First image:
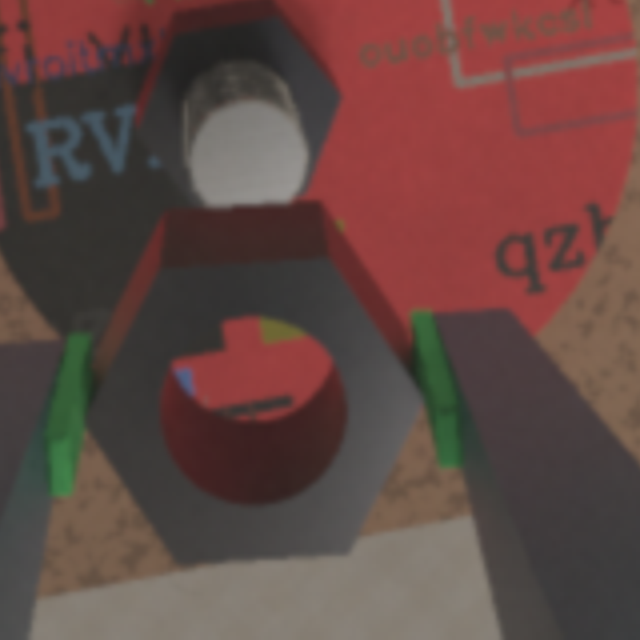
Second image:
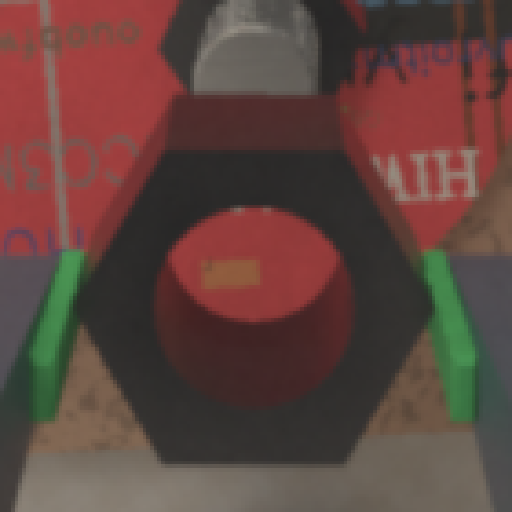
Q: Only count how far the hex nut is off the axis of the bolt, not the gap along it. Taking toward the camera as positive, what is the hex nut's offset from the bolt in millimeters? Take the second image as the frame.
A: 2 mm

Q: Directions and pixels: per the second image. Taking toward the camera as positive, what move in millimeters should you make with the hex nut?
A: -2 mm

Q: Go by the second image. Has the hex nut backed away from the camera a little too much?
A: No

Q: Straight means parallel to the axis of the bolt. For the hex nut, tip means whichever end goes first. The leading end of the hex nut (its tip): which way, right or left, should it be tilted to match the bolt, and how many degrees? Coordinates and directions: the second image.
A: Right, 3°

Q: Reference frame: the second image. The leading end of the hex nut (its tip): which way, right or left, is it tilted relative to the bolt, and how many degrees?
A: Left, 3°

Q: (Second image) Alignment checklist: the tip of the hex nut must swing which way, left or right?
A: right

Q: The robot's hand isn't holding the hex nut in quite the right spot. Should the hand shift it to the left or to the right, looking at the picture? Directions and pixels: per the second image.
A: It should shift it to the left.
